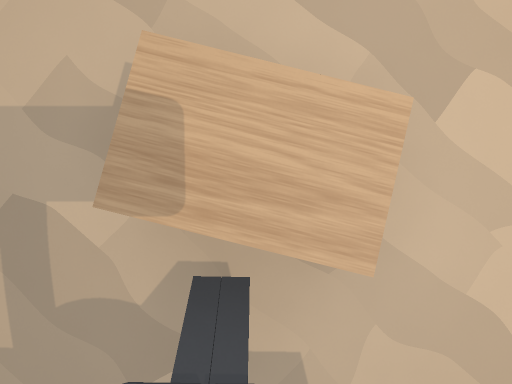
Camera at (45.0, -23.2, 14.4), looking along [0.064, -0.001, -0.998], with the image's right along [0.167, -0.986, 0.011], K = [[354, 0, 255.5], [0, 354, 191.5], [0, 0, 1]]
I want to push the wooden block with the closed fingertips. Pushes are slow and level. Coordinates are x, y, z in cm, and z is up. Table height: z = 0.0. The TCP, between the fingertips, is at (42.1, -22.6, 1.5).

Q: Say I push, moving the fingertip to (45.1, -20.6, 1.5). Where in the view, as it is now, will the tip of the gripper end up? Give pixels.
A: (182, 199)

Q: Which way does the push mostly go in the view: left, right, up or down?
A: up

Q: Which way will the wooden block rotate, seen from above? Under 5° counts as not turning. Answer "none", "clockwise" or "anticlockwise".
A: clockwise
